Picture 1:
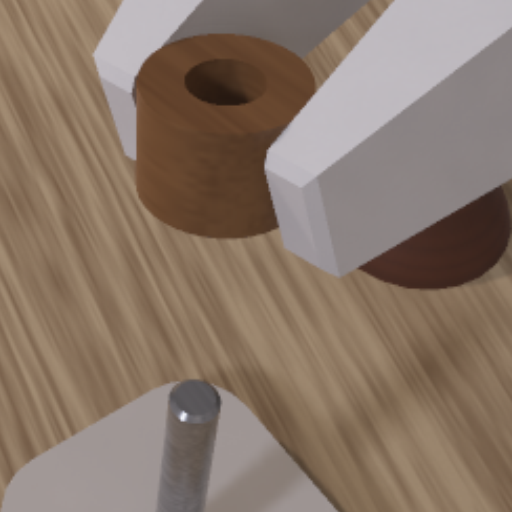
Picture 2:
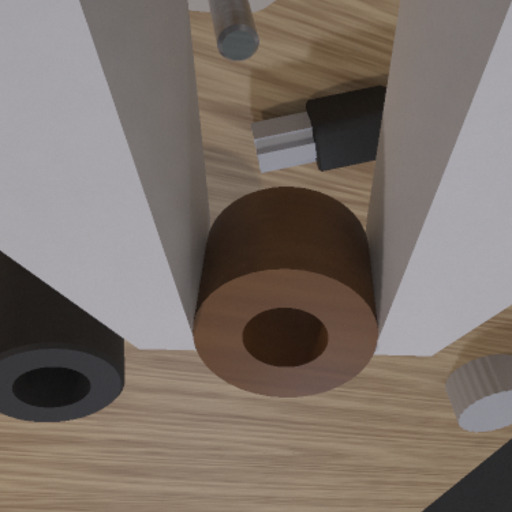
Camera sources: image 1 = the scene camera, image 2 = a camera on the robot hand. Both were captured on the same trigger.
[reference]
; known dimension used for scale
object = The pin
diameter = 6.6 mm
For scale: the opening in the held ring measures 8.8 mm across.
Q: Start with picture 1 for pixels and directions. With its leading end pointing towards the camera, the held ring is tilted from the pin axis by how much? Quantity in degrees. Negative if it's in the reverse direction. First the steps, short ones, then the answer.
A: Leading end at [221, 186]
10 mm back along its center line: [224, 111]
If it were straight, that would be at [229, 126]
The difference has a component of 16.1 px away from the camera
At about 7.07 px/mm, that's 16.1 / 7.07 = 2.3 mm
Its tail end leans asin(2.3 / 10) = 13° that way, so its leading end points towards the camera
=> 13
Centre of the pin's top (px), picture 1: [195, 398]
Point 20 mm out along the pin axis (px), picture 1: [207, 305]
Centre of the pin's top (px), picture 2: [238, 45]
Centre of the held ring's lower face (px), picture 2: [287, 251]
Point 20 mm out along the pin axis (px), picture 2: [257, 125]
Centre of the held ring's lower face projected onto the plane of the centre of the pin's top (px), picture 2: [239, 49]
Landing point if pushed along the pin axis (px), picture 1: [192, 401]
